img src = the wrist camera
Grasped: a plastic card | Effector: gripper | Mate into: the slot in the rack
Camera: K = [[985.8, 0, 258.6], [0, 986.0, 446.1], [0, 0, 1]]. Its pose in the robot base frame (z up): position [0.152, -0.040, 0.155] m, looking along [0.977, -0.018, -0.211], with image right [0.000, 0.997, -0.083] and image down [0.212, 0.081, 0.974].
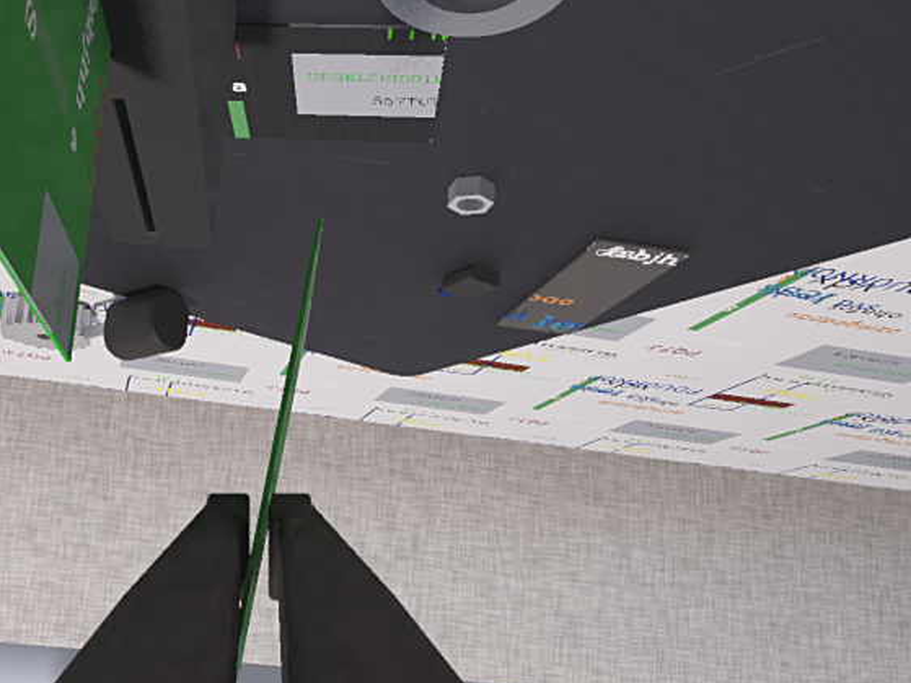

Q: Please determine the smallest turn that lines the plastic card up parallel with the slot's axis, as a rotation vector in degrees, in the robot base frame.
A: [-6, 0, 0]
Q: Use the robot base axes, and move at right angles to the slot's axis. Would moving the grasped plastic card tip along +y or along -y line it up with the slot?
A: -y
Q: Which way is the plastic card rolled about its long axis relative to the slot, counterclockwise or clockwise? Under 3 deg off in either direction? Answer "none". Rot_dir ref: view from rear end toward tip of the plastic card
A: none
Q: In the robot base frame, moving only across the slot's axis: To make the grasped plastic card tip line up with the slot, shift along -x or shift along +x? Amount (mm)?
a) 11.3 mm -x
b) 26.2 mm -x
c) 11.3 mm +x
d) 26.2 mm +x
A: c
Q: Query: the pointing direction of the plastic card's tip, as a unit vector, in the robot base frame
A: [0.00, 0.11, -0.99]
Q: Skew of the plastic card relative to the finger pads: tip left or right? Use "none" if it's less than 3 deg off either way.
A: right
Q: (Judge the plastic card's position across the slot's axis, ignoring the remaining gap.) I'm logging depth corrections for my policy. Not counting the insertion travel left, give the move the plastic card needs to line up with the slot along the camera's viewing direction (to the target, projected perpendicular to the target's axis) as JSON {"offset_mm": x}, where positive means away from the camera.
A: {"offset_mm": 14.2}
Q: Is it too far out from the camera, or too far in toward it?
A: Too far in toward the camera, 14.2 mm.
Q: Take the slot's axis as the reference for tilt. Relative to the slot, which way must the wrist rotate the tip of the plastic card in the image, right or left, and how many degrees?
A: Left, 6 degrees
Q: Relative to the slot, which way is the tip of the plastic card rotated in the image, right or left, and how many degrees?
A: Right, 6 degrees
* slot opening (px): [137, 175]
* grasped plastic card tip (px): [311, 281]
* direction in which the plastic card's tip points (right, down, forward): [0.19, -0.96, 0.21]
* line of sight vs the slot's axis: 63 deg
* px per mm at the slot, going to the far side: 2.4
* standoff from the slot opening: 24.2 mm
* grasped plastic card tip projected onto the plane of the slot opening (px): [320, 161]
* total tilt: 6 deg
